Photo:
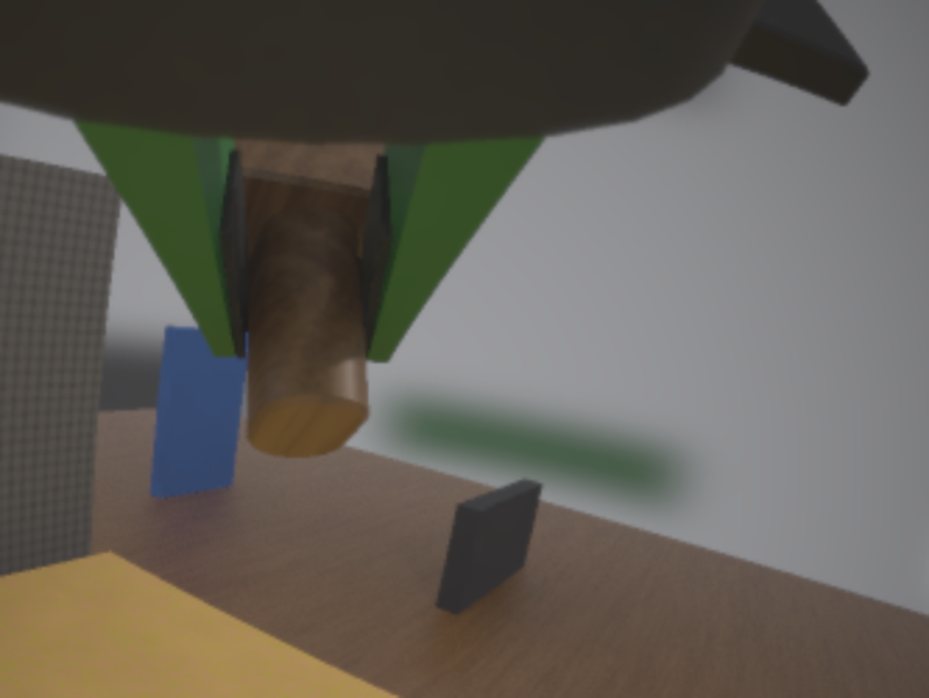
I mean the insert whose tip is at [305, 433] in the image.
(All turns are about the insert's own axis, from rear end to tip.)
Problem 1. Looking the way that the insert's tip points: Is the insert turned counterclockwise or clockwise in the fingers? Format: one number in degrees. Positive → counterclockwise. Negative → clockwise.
15
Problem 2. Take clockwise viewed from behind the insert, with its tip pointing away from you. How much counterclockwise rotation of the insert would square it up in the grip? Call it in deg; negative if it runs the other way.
-15
